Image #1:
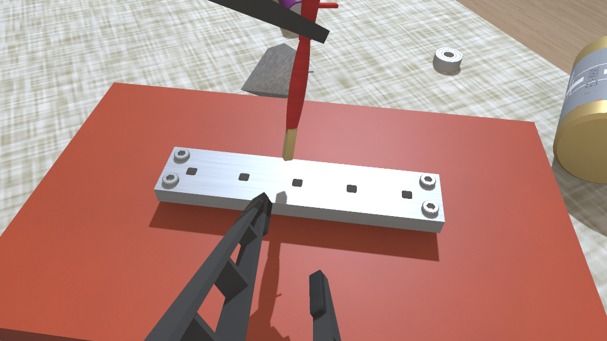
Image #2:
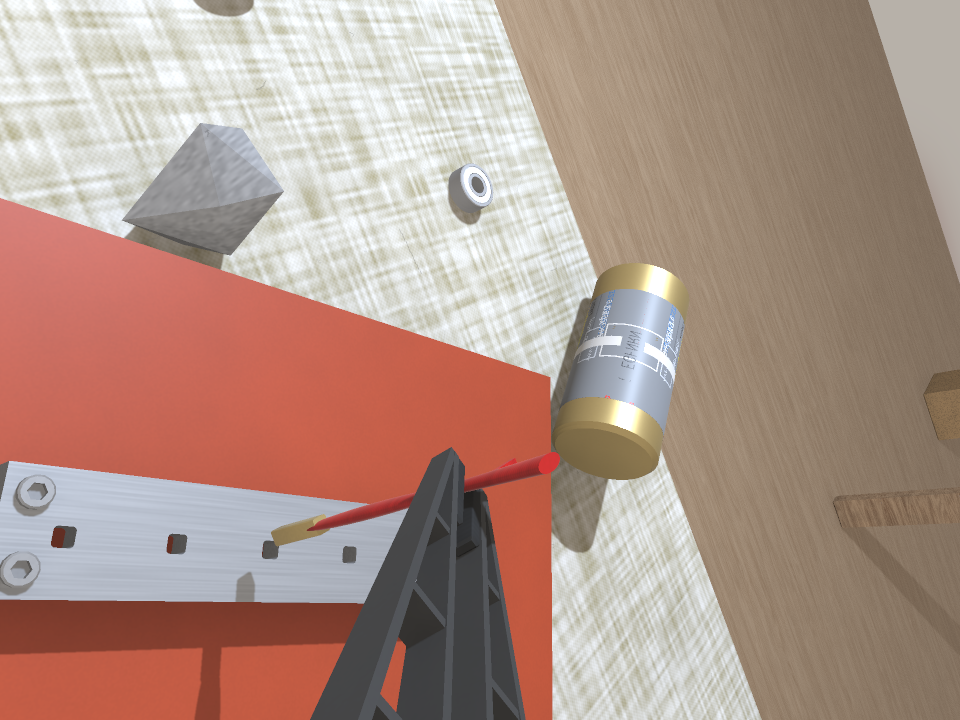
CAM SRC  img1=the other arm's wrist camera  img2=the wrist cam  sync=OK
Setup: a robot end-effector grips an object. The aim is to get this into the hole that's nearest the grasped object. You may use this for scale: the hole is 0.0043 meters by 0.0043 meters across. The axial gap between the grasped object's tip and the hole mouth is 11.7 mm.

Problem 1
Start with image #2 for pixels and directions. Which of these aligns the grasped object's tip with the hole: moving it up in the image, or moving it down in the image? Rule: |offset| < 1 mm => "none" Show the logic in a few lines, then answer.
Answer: Tip at (279, 536), hole at (270, 549)
Gap along the axis ≈ 11.7 mm
Pushed straight in, it lands at (254, 538)
Its miss has a component of 12.9 px up in the image
Scale that way ≈ 4.28 px/mm
Offset = 12.9 / 4.28 = 3.0 mm
=> down
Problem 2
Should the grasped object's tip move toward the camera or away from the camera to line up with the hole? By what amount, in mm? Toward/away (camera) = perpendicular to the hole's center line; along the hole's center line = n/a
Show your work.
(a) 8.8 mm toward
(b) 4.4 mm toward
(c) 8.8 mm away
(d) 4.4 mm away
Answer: Image #2: tip at (279, 536), hole at (270, 549)
Image #1: tip at (287, 157), hole at (297, 182)
Let g be the gap along the axis, d the offset away from image #2's camera, and s the offset downward in image #2
s ≈ -3.0 mm
In image #2 it looks 1.8 mm out along the axis: 0.48 g + 0.88 d + 0.01 s = 1.8
In image #1 it looks 10.1 mm out along the axis: 0.66 g - 0.01 d - 0.75 s = 10.1
Solving: g = 11.8 mm, d = -4.4 mm
=> d
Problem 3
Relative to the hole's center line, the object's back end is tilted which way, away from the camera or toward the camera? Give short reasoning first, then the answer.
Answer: If it were straight, the object would be seen about 29° from end-on
It's seen about 37° from end-on
Its back end leans 37 - 29 = 8° away from the camera, so its tip points toward the camera
=> away
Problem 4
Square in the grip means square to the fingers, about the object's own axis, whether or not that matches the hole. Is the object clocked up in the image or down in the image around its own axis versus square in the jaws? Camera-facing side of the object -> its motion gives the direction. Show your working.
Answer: Across its tip, its midline runs from (276, 528) to (282, 543)
Square in the fingers, that would run from (274, 530) to (284, 542)
So it's rolled about 21° up in the image
=> up
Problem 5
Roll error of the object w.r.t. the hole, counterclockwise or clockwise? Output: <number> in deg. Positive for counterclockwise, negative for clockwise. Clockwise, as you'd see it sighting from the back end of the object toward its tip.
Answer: +28
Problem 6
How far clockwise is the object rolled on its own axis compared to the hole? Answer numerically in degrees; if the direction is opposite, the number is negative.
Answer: -28
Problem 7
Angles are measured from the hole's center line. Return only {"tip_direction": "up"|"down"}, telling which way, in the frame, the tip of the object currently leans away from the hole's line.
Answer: {"tip_direction": "down"}
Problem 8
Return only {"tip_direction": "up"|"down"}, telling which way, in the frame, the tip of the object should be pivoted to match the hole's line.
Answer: {"tip_direction": "up"}
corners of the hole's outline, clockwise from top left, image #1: (293, 178), (303, 179), (301, 187), (291, 186)
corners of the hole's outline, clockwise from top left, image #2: (263, 540), (279, 541), (277, 559), (261, 558)
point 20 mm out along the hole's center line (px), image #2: (315, 547)
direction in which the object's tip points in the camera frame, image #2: [-0.77, 0.30, 0.57]
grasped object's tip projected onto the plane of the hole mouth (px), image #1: (287, 177)
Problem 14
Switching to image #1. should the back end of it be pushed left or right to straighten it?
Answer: left
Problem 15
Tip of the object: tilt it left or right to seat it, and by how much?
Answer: Right by 7°
